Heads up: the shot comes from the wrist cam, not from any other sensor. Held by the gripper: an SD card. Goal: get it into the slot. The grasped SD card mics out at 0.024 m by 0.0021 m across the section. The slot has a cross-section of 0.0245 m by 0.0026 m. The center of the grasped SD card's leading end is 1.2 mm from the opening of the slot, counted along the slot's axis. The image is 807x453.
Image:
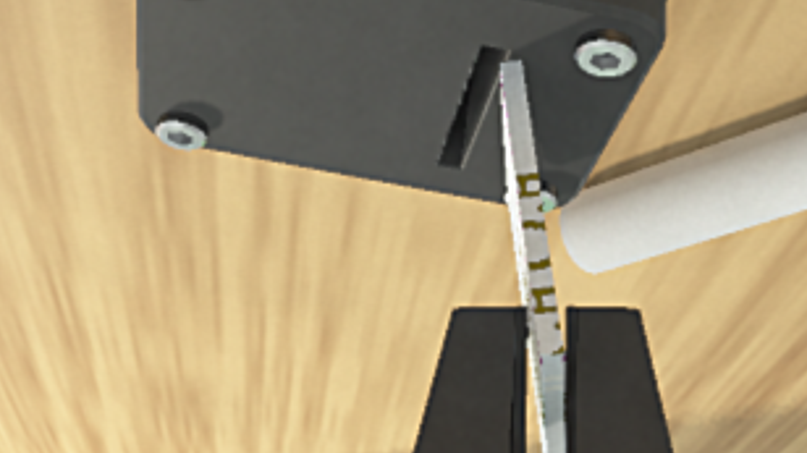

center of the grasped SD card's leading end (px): [514, 131]
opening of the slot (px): [470, 111]
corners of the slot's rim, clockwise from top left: [481, 46], [508, 51], [460, 168], [437, 164]
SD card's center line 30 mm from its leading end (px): [550, 392]
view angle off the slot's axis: 58.7 degrees
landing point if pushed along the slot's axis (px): [515, 121]
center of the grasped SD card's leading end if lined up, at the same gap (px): [469, 122]
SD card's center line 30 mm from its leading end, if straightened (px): [487, 404]
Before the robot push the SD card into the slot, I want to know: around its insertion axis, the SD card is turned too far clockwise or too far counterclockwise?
Too far counterclockwise
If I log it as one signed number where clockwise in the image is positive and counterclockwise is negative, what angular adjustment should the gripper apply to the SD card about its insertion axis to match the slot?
14.4°
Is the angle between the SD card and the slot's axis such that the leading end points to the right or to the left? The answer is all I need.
left
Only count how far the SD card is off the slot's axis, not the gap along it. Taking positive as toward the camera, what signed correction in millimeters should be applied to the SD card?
+1 mm
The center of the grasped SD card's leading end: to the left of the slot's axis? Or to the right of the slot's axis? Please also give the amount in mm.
right, 5 mm
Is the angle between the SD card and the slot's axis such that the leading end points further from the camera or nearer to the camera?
further
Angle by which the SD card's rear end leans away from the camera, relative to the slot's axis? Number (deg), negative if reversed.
-5.7
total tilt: 12.3 degrees
